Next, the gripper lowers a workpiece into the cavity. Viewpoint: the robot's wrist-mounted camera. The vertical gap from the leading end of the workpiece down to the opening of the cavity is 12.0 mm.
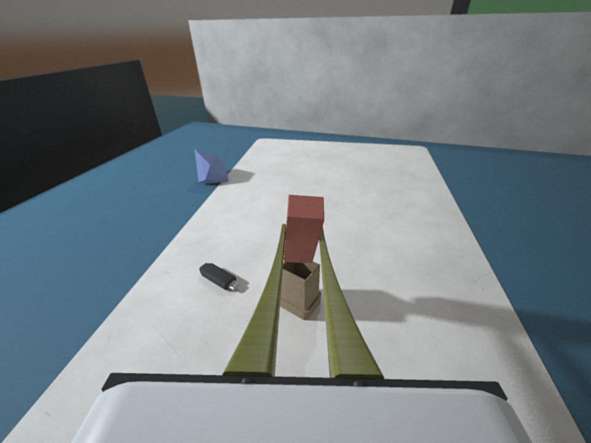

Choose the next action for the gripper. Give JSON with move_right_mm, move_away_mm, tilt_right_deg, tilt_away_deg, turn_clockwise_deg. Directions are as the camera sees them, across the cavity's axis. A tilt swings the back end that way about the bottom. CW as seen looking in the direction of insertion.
{"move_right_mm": 0.8, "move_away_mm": -1.6, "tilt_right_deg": -5, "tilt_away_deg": 20, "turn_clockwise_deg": 34}

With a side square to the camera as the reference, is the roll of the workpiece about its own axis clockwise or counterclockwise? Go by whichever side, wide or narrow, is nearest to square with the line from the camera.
Counterclockwise

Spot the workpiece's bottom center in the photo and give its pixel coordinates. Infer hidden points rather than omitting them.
(298, 252)

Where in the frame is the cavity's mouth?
(299, 266)

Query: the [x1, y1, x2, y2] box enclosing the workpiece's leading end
[284, 242, 311, 262]

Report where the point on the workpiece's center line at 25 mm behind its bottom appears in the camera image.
(301, 234)

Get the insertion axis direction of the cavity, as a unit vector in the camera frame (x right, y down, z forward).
[0.01, 0.81, 0.59]

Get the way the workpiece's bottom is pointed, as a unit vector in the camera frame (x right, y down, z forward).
[-0.07, 0.56, 0.83]

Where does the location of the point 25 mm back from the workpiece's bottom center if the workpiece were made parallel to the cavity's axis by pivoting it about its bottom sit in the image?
(297, 224)

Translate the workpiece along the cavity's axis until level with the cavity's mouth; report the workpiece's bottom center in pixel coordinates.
(298, 264)

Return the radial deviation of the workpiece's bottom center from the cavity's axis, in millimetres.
2

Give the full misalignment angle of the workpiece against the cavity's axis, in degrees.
21
